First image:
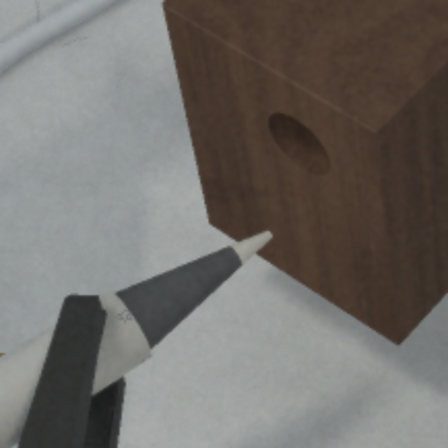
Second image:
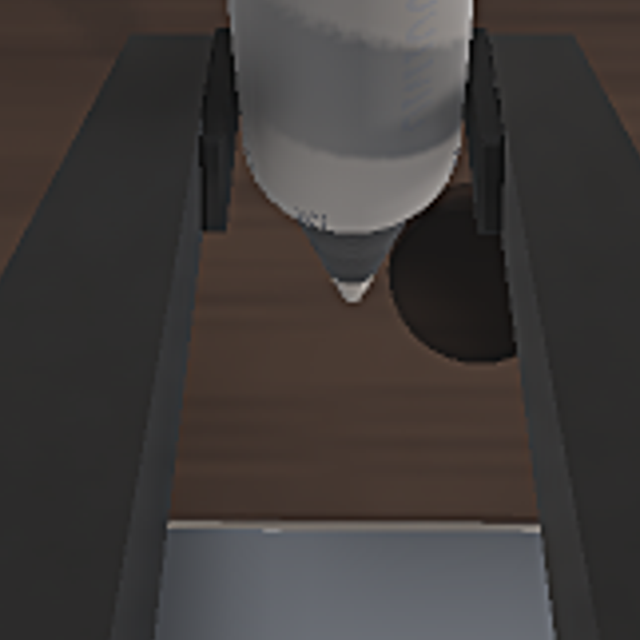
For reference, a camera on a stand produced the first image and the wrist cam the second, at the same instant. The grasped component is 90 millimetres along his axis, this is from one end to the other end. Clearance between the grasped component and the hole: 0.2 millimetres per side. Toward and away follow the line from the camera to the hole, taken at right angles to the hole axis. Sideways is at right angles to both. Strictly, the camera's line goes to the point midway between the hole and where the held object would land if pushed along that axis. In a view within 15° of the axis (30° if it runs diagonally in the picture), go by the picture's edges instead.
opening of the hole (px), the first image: (299, 144)
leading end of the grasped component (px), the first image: (270, 233)
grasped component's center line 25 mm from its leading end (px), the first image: (172, 296)
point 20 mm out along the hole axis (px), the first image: (237, 205)
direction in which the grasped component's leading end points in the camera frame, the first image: [0.79, -0.51, 0.32]
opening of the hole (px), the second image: (477, 272)
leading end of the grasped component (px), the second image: (352, 292)
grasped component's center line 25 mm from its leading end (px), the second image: (351, 184)
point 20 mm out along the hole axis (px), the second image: (491, 247)
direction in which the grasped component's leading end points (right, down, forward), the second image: [0.03, 0.54, 0.84]
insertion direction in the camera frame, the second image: [0.03, 0.31, 0.95]
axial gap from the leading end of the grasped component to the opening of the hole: 15.6 mm
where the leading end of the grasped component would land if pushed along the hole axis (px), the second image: (350, 308)
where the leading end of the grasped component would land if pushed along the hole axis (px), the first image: (316, 186)

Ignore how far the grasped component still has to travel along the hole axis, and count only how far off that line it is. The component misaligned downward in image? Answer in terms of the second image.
Yes

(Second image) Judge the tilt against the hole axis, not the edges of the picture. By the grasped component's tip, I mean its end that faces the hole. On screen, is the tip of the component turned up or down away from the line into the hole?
down

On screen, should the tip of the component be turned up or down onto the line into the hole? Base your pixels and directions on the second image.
up

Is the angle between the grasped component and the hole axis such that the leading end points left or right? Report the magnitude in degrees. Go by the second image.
0 deg

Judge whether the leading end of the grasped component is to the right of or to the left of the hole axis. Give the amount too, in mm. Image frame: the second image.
12.3 mm left

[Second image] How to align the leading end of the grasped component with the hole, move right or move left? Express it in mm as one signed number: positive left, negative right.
-12.3
